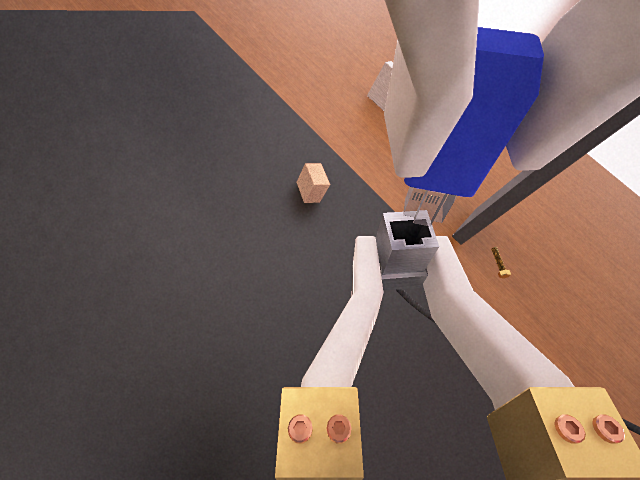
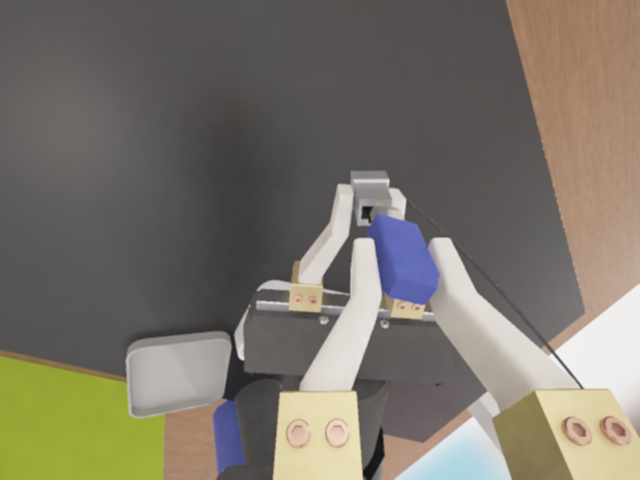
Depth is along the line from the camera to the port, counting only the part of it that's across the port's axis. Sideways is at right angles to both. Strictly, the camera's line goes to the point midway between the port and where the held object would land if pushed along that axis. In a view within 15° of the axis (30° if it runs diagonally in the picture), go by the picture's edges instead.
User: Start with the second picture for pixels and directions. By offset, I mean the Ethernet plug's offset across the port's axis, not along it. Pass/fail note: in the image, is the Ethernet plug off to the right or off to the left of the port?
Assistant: Off to the right
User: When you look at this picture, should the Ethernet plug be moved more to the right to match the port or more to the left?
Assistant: left
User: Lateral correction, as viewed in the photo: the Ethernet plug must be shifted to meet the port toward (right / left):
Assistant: Left
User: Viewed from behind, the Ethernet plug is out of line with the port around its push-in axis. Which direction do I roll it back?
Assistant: Counterclockwise
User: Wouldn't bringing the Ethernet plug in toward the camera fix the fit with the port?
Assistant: No
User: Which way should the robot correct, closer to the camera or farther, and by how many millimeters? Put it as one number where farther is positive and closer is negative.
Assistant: +2 mm
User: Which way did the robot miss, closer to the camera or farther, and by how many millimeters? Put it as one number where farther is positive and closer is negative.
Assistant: -2 mm
